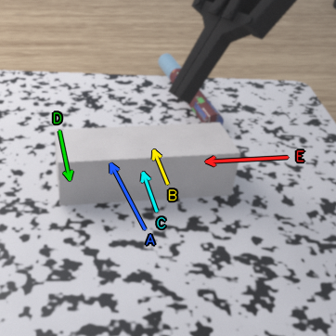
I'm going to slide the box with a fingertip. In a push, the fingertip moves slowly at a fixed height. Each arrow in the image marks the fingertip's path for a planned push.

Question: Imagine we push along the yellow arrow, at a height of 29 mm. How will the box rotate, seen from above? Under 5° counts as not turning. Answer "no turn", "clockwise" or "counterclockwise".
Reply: counterclockwise
